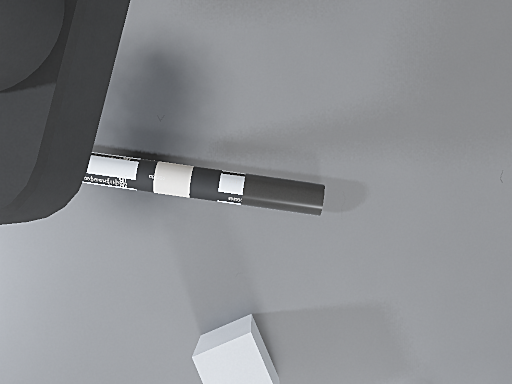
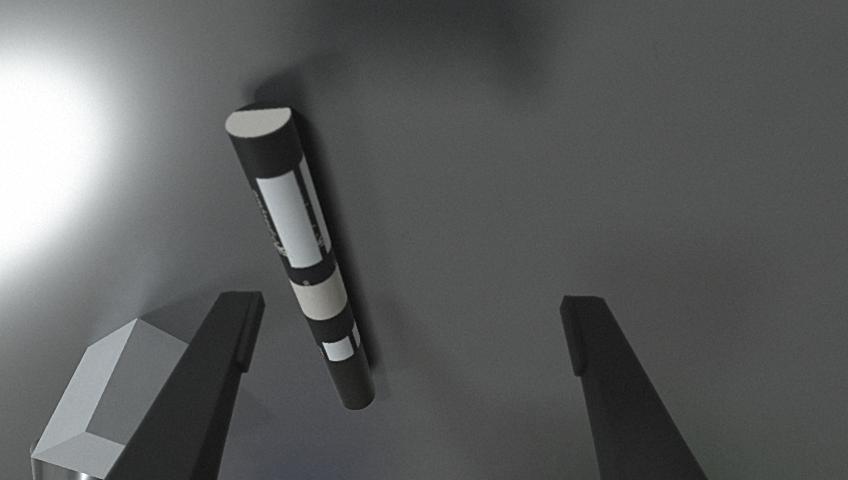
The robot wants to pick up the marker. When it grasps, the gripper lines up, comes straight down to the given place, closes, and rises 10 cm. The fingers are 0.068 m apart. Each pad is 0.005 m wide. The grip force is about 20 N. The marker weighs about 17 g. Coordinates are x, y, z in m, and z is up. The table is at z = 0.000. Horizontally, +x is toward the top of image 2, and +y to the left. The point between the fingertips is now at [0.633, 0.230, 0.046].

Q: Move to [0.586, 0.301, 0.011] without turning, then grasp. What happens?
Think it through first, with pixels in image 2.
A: Open fingertips: [105, 301] and [307, 304]
Their height above the table: 0.011 m
Way in: a finger hits the marker at [318, 312].
Answer: A finger hits the marker on the way in.
